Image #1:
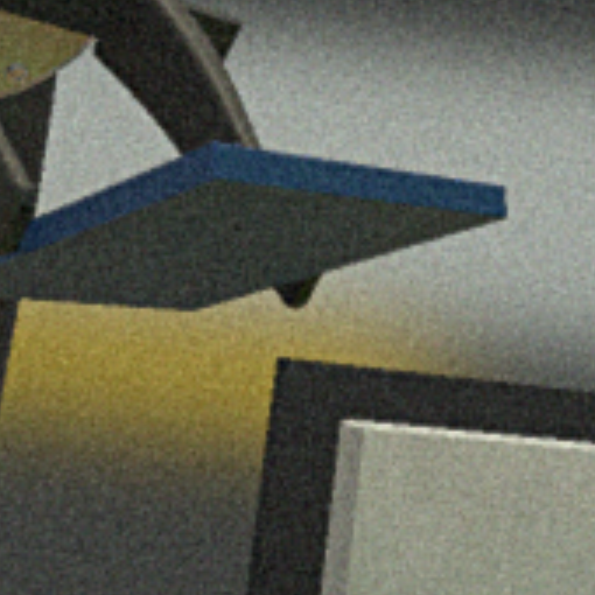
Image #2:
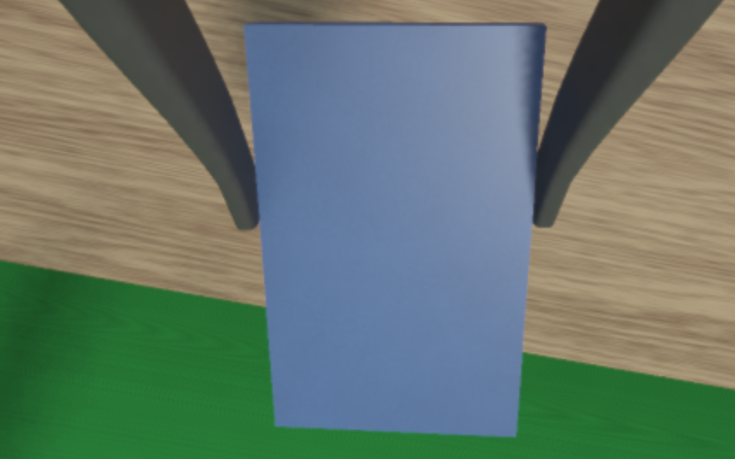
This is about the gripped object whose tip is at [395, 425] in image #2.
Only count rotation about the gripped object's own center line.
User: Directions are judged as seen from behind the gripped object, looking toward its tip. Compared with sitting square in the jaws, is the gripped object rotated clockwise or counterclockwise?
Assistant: clockwise
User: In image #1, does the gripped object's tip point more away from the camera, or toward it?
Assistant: toward
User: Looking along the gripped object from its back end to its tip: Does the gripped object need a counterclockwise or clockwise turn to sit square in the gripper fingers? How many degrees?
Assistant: counterclockwise, 5 deg
